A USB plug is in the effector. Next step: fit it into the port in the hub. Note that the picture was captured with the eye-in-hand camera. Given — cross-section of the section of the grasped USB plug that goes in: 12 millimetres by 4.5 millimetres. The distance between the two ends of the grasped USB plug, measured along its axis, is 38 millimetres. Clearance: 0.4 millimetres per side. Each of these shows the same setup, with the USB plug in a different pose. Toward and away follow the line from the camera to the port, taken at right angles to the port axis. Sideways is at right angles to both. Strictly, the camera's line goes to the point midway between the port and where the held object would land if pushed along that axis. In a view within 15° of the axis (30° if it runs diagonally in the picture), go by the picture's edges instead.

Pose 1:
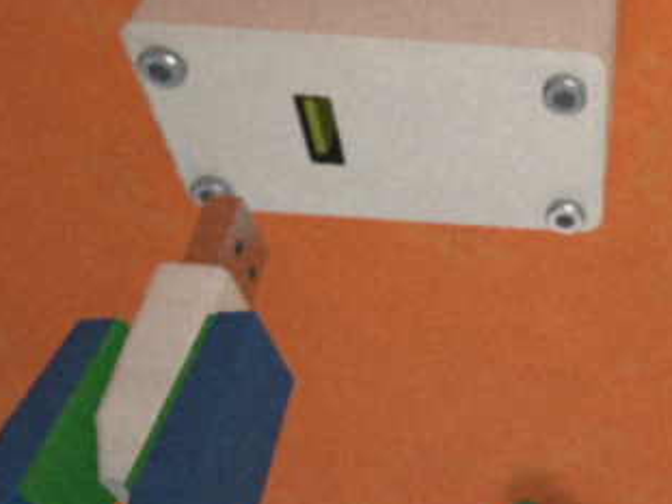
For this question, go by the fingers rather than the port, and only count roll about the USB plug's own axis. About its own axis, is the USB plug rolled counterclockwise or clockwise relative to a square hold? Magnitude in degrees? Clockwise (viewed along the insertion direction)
Clockwise, 8.6°
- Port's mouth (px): (320, 131)
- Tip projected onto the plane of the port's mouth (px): (281, 128)

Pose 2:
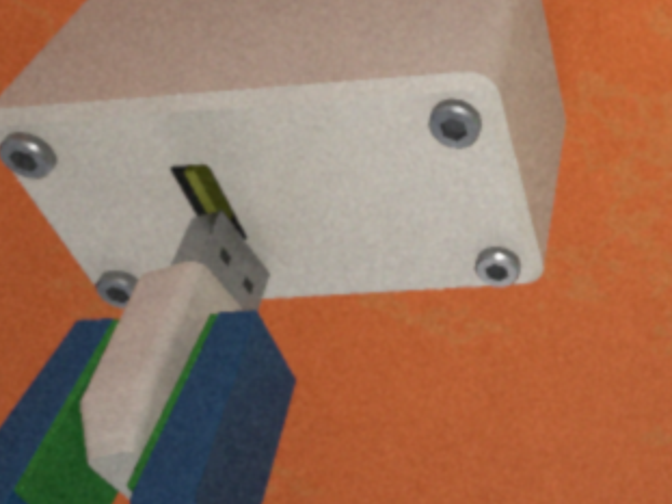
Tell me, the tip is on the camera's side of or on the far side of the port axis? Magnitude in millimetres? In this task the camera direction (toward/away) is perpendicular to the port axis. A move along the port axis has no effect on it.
Far side, 4.5 mm
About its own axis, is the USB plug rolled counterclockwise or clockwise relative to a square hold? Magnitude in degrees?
Counterclockwise, 9.5°
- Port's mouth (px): (210, 204)
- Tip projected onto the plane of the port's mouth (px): (234, 241)

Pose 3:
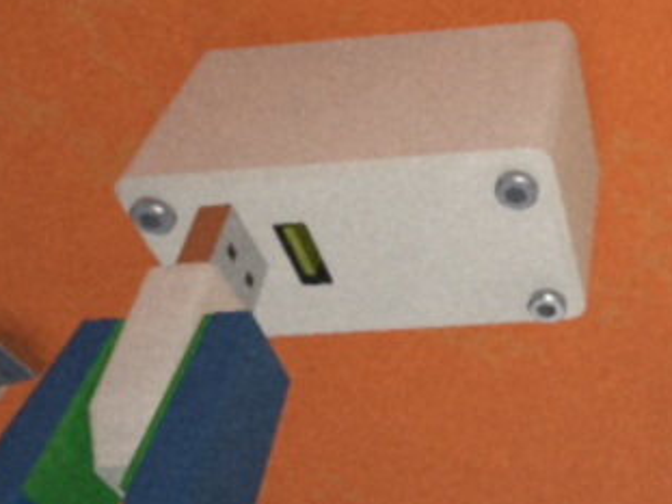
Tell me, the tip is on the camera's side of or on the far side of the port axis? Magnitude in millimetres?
Camera's side, 11.3 mm
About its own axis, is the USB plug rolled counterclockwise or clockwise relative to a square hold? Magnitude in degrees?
Clockwise, 0.1°
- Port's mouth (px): (303, 254)
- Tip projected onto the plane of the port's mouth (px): (263, 179)

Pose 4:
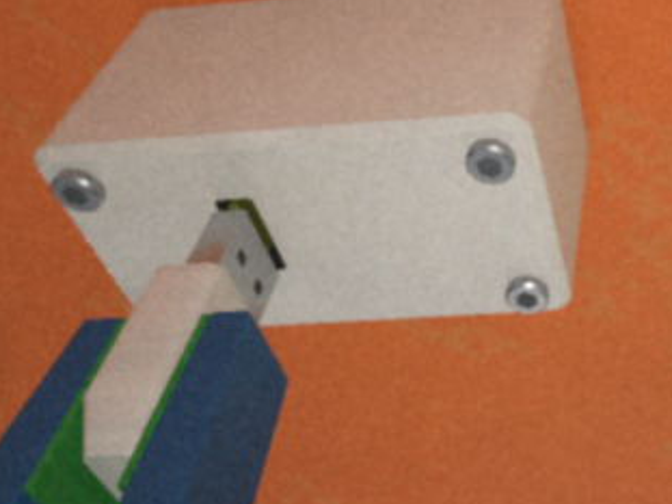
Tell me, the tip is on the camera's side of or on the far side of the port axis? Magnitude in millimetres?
0.0 mm
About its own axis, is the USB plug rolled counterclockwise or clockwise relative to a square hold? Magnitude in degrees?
0.0°
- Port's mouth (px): (251, 236)
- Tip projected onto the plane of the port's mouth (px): (251, 236)

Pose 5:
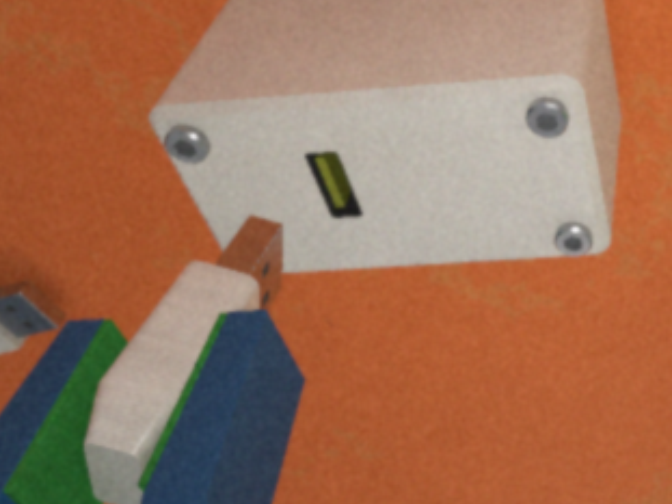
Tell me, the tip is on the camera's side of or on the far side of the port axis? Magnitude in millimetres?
Camera's side, 3.9 mm
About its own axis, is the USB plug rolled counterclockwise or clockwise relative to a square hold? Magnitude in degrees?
Clockwise, 21.7°
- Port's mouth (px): (334, 185)
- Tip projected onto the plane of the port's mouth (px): (311, 155)

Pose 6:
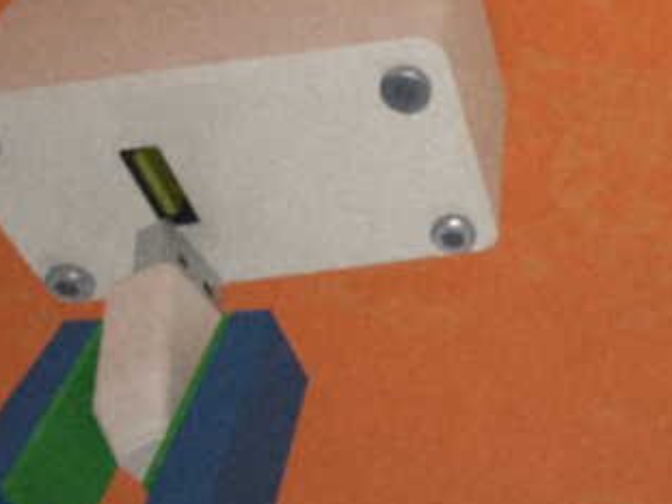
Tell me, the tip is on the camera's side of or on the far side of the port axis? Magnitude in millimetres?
Far side, 6.6 mm
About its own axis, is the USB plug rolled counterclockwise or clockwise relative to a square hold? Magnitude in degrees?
Counterclockwise, 10.4°
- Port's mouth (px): (160, 188)
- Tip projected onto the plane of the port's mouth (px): (187, 237)

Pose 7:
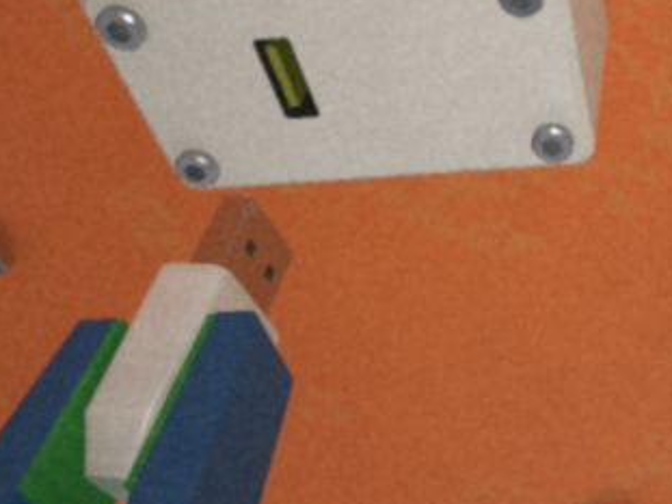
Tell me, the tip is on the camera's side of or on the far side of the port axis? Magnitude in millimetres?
Far side, 7.2 mm
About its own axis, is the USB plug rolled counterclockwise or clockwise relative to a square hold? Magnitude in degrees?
Counterclockwise, 0.7°
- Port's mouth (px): (287, 79)
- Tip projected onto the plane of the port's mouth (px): (305, 133)
